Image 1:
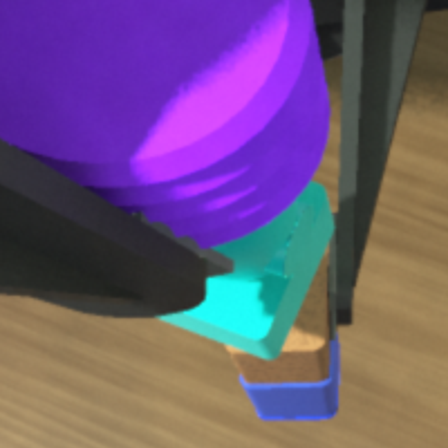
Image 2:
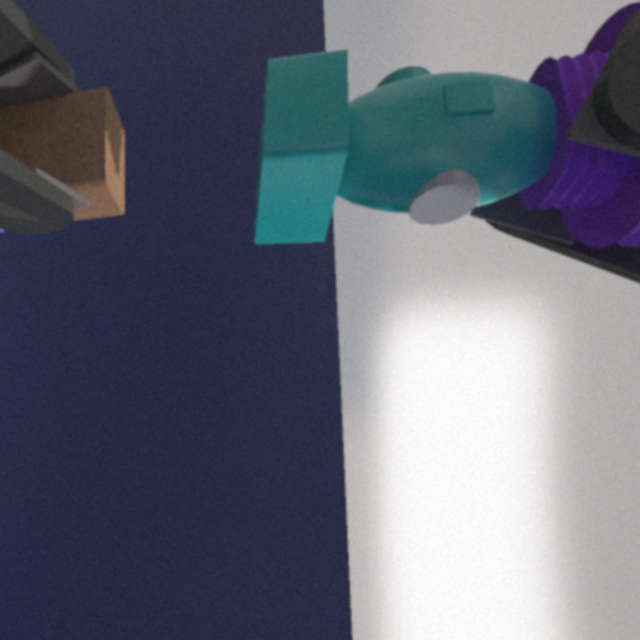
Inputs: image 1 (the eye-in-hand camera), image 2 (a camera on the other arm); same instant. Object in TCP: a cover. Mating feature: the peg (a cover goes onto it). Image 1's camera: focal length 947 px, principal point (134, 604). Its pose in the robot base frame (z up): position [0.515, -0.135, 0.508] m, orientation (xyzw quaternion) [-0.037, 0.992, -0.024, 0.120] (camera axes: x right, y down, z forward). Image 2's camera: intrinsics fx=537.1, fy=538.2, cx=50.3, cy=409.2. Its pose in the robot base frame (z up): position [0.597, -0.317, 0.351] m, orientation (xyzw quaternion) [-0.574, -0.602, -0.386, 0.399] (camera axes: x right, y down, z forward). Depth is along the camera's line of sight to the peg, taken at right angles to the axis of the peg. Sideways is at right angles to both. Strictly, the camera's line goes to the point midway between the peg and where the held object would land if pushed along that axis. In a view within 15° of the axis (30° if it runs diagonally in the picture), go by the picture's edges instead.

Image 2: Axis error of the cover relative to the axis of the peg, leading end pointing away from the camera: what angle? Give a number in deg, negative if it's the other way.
2

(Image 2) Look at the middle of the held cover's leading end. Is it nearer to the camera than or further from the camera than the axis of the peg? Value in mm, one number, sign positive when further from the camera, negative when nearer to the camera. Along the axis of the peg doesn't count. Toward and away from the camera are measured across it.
1.2

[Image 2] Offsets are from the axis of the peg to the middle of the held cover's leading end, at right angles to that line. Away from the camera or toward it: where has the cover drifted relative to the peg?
Away from it

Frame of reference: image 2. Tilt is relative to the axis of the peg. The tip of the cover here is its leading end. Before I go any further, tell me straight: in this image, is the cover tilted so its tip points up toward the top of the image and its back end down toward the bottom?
Yes

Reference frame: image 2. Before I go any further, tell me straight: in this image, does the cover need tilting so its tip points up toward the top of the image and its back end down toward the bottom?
No

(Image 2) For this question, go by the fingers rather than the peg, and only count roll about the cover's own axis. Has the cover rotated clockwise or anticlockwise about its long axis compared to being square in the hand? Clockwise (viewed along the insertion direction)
clockwise

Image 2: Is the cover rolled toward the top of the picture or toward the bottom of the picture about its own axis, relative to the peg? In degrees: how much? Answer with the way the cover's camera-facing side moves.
up, 23°

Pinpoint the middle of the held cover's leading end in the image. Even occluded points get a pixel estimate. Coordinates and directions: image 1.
(239, 269)

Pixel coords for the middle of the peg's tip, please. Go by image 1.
(275, 301)

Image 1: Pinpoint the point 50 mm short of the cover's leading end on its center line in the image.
(163, 134)

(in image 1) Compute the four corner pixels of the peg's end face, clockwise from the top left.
(226, 254), (327, 248), (324, 349), (224, 353)

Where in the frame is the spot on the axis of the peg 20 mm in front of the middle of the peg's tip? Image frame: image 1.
(265, 268)

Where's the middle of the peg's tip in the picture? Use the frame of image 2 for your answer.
(115, 155)

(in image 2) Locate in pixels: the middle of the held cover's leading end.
(259, 157)

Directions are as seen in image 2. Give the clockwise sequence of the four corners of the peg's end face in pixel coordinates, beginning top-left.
(105, 82), (124, 131), (124, 217), (105, 183)

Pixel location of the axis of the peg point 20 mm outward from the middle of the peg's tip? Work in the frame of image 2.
(211, 140)

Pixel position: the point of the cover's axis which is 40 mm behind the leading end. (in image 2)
(494, 138)

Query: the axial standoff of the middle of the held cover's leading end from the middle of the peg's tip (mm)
29.5 mm

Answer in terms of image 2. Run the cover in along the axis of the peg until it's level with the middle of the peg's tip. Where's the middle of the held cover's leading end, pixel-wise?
(118, 176)

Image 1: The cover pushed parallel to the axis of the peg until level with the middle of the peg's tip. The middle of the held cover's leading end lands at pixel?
(257, 317)

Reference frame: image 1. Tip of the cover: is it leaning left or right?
Right.

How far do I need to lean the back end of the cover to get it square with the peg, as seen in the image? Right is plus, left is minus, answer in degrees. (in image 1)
3°

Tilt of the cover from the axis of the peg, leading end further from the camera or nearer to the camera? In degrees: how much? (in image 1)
nearer, 2°

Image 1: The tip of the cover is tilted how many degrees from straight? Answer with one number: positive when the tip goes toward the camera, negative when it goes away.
+2°
